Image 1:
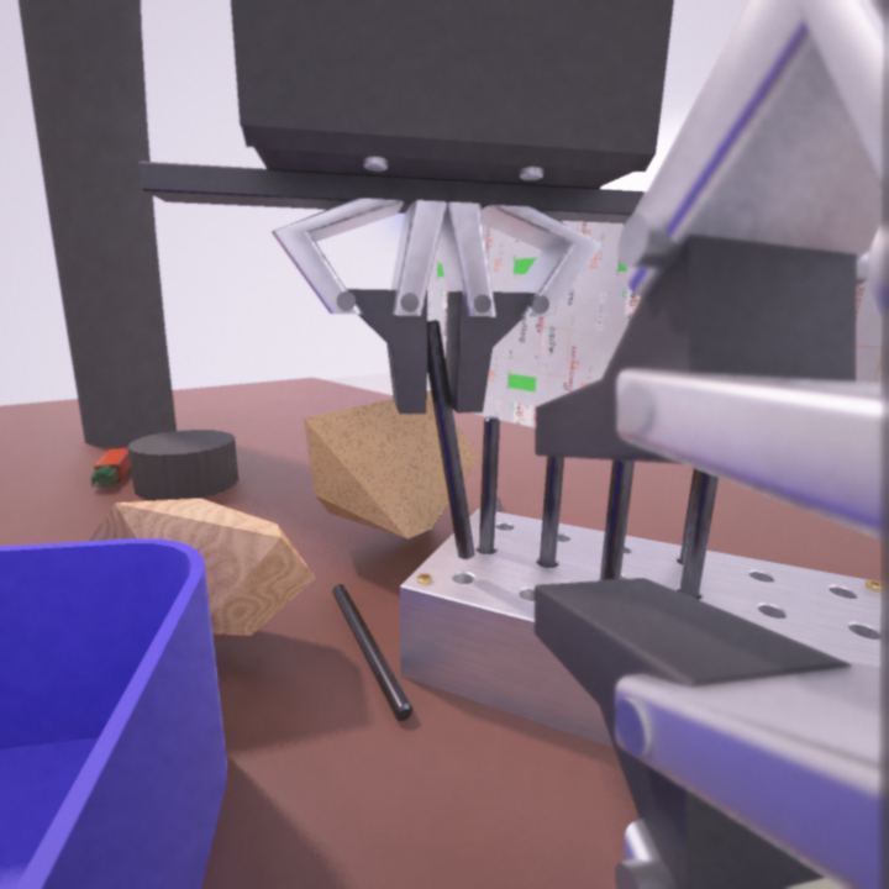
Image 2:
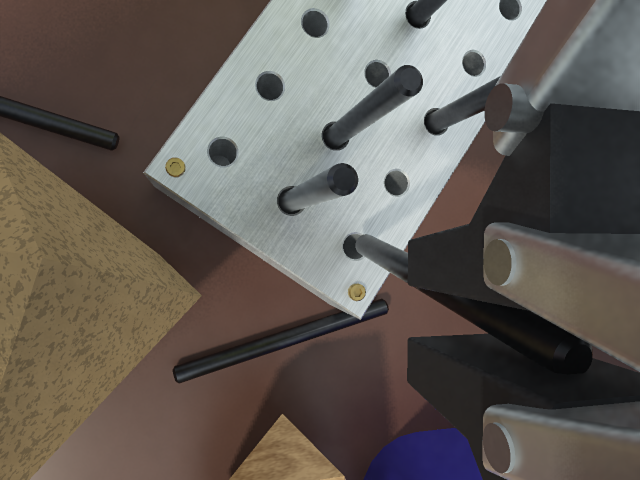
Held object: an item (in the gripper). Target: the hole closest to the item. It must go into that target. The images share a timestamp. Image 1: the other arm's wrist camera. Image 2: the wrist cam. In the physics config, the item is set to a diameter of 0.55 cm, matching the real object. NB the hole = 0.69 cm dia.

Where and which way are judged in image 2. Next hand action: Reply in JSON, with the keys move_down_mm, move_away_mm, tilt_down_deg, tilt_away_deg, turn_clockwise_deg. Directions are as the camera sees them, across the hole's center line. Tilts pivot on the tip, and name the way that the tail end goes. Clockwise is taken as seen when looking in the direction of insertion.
{"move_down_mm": 0.7, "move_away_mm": 0.0, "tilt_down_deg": -10, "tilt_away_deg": -1, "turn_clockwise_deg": 0}
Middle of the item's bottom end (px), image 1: [466, 556]
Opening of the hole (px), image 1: [463, 577]
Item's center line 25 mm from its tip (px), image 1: [454, 481]
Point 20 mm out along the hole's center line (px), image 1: [465, 517]
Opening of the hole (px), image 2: [355, 246]
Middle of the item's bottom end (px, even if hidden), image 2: [364, 244]
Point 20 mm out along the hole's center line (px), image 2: [383, 247]
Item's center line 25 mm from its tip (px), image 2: [405, 266]
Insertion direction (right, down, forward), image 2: [-0.24, 0.00, 0.97]
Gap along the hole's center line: 7 mm
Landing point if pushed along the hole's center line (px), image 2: [355, 243]
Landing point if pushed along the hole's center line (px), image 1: [465, 577]

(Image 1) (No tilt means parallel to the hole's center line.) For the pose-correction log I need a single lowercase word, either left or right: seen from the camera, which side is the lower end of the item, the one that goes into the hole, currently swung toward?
right
